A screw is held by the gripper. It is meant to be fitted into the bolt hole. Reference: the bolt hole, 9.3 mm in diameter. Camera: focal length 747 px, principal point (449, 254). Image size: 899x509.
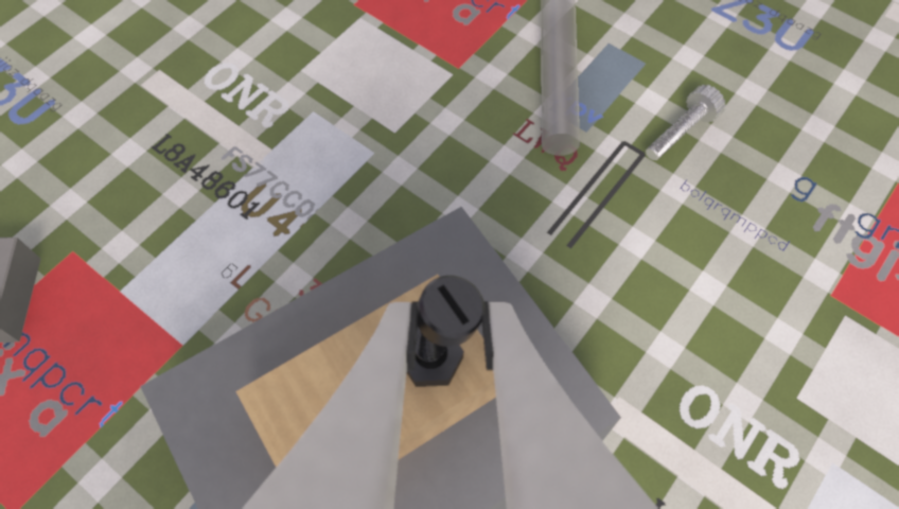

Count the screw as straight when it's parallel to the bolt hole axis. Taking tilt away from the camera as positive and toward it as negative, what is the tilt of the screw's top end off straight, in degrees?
-2.3°
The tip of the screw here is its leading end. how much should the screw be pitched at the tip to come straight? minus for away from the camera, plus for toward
+2.3°
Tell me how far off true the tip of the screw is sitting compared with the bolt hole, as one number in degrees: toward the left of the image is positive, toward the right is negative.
11.6°
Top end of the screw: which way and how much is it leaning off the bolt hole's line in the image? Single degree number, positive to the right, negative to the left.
11.6°
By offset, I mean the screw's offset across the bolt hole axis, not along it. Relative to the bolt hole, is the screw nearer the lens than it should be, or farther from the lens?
Nearer
